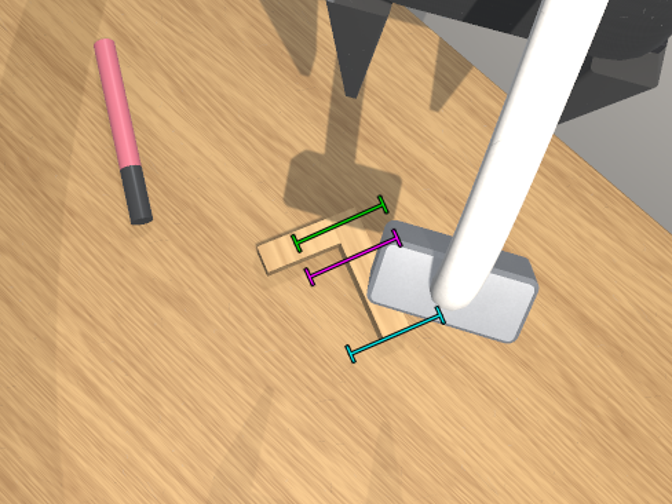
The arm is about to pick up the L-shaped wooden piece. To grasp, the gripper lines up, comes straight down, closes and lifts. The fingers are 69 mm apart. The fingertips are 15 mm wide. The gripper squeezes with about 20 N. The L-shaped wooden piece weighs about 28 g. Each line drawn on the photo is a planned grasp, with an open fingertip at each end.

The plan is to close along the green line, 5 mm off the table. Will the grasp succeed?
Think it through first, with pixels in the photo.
Open fingertips: (296, 243) and (383, 204)
Way in: a finger hits the L-shaped wooden piece at (296, 249).
Answer: No.
